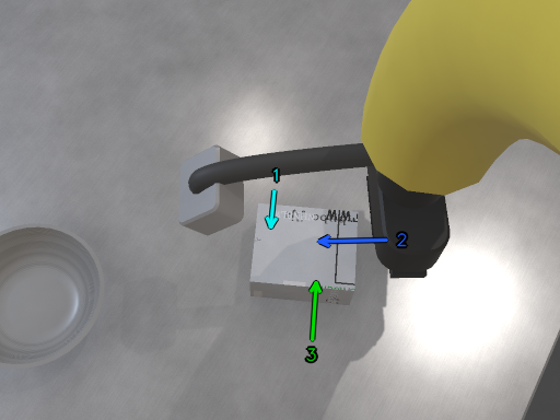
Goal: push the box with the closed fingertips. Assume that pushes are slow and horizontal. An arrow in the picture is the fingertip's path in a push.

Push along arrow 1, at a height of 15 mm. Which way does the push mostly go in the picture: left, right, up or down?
down

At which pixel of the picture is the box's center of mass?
(303, 254)

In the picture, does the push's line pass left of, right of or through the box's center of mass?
Left of it

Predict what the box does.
It slides, and turns counterclockwise by about 15° (seen from above).
